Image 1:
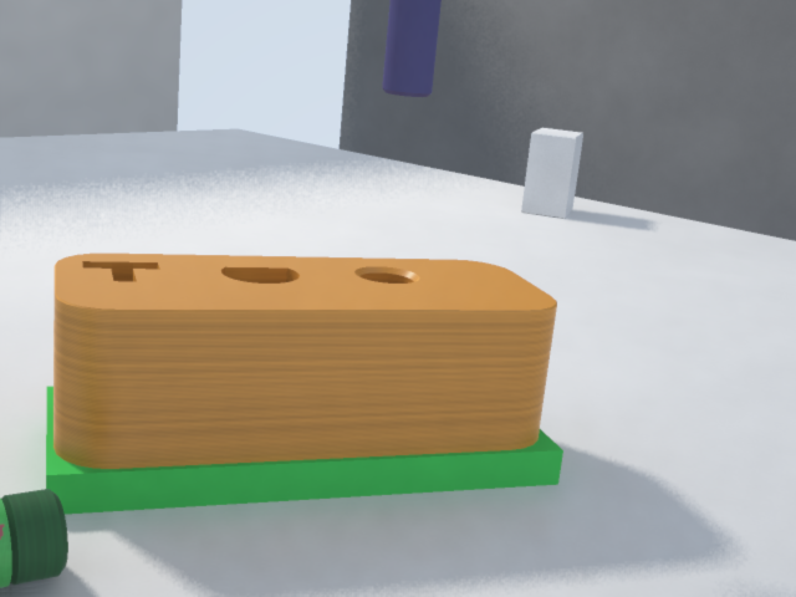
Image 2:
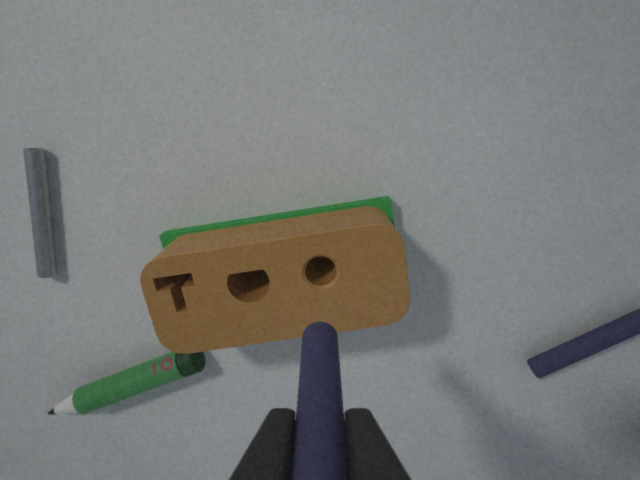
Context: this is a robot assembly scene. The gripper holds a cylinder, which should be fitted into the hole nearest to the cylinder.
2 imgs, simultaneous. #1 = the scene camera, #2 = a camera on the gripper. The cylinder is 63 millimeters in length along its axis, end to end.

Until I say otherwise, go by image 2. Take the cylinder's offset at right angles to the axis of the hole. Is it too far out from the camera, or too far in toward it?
Too far out from the camera, 4.2 mm.
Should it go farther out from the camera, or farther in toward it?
Farther in toward the camera, 4.2 mm.
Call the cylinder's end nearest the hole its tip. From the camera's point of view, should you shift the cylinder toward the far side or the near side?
The near side
